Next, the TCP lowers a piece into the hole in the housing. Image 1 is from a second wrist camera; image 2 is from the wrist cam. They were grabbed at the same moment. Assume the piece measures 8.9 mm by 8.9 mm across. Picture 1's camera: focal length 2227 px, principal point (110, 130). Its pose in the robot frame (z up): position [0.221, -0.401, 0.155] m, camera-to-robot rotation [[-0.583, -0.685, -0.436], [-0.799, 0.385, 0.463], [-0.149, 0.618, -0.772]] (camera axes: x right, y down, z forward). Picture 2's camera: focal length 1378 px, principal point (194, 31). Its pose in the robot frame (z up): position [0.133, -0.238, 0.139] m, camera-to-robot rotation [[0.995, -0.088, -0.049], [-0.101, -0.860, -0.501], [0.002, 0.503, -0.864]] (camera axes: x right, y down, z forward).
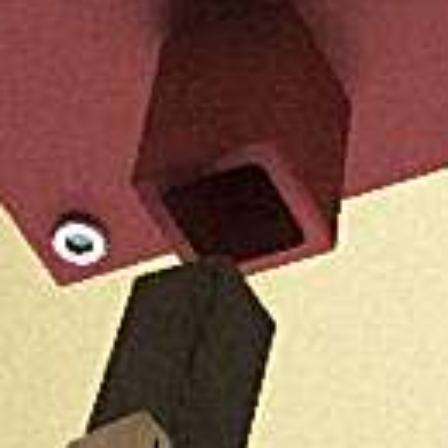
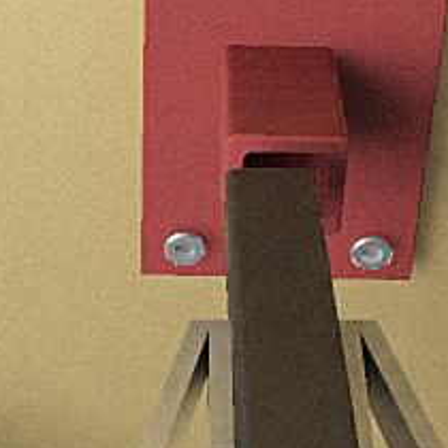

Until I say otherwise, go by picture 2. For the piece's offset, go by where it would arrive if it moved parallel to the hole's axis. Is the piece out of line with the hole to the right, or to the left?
left

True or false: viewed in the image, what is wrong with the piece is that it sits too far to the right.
False

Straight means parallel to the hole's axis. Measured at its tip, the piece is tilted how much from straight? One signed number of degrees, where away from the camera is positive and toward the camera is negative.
+5°

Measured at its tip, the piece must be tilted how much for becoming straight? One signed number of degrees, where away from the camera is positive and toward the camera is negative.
-5°

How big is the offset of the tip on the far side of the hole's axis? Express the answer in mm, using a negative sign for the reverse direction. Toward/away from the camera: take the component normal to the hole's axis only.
-3

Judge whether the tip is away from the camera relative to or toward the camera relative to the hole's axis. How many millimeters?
3 mm toward

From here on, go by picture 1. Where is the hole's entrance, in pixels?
(233, 217)

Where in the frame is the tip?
(204, 304)

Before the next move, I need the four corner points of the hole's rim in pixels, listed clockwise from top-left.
(155, 192), (259, 159), (310, 243), (208, 273)

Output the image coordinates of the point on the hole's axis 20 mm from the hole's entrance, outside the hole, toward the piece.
(203, 398)

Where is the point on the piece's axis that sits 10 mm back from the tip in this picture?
(178, 398)

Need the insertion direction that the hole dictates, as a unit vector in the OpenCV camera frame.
[0.15, -0.62, 0.77]

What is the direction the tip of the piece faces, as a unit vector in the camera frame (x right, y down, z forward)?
[0.23, -0.64, 0.73]

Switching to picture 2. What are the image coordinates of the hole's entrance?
(284, 187)

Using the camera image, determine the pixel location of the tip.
(269, 206)

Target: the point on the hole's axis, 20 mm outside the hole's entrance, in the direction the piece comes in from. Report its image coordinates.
(297, 317)

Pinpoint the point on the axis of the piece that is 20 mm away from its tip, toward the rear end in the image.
(281, 330)

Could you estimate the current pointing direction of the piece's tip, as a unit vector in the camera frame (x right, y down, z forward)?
[0.00, -0.42, 0.91]

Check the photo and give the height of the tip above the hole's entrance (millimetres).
7

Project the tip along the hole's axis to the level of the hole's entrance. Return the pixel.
(266, 166)

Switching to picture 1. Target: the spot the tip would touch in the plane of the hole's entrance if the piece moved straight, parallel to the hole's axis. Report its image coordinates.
(214, 246)
